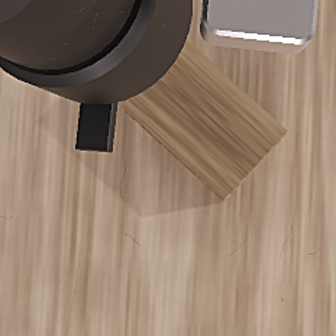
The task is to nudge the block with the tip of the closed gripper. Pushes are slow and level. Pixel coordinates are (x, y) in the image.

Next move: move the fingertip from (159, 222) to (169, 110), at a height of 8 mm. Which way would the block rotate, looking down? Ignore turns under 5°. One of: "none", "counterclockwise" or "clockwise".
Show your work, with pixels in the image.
In the image, it goes mostly up.
The center of mass is at (204, 121).
The push's line passes left of the center of mass.
Pushing up, left of the center of mass, turns it clockwise.
Answer: clockwise
